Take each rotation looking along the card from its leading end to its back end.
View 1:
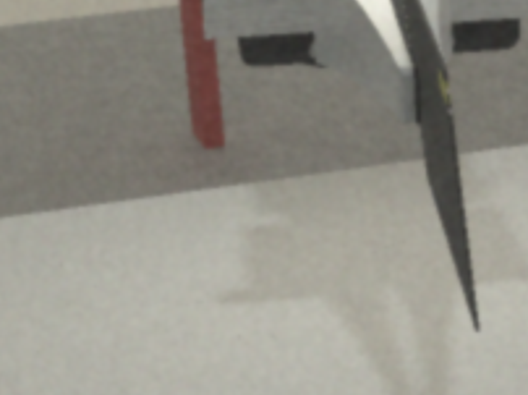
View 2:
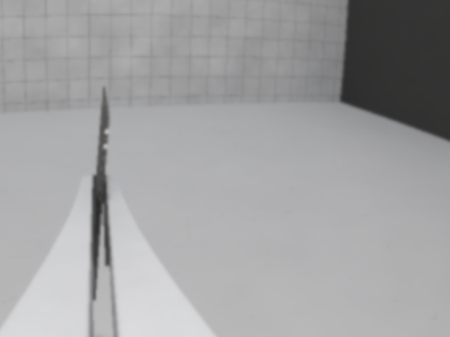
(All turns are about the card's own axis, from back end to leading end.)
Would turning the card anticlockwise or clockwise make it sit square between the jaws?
Clockwise
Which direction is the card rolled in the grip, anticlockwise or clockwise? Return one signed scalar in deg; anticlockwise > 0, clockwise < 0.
5
